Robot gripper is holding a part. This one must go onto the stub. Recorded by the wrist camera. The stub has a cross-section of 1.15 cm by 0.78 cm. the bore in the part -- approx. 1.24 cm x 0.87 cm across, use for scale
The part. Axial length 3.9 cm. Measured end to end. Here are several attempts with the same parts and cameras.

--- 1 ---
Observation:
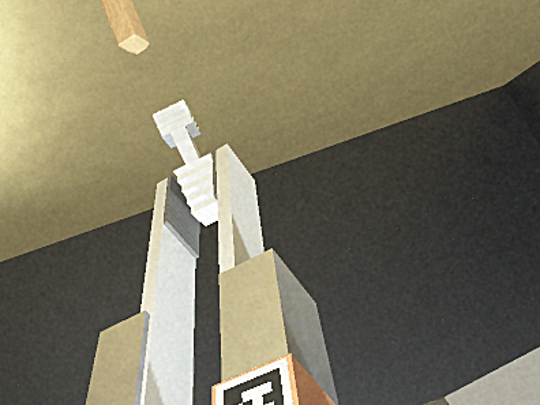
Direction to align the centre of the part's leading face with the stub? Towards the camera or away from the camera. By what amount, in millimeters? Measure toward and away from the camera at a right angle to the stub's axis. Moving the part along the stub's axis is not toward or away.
2.9 mm towards
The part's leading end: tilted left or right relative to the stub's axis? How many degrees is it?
1.9 deg left
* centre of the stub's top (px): (135, 48)
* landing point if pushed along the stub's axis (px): (145, 48)
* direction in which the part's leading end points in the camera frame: [-0.40, -0.88, 0.26]

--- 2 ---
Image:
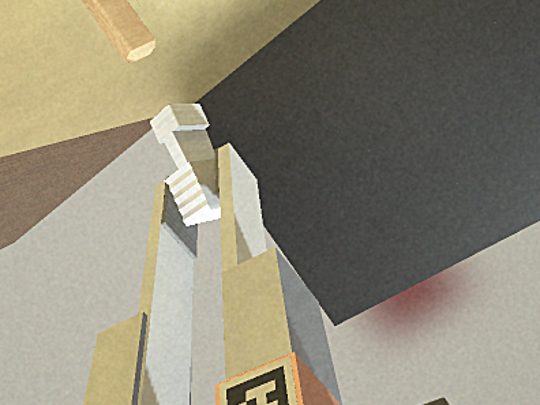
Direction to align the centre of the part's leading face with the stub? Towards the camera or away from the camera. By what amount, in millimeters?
3.7 mm towards
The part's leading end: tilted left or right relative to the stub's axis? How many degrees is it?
10.0 deg right
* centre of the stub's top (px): (143, 55)
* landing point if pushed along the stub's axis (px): (138, 61)
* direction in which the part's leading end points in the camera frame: [-0.40, -0.88, 0.26]

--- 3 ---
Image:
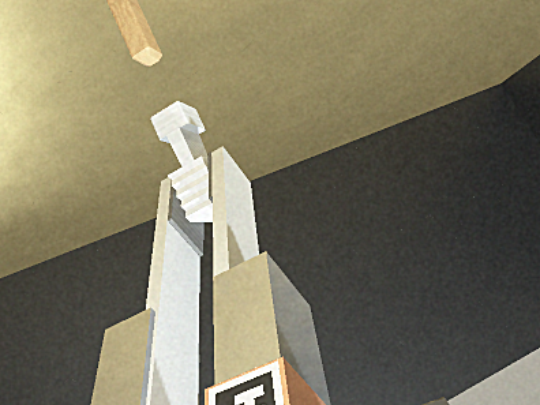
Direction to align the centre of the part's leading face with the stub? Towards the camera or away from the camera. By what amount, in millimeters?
0.0 mm
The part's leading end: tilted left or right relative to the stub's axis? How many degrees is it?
0.0 deg
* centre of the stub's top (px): (149, 60)
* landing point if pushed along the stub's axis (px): (149, 60)
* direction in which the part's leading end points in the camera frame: [-0.40, -0.88, 0.26]
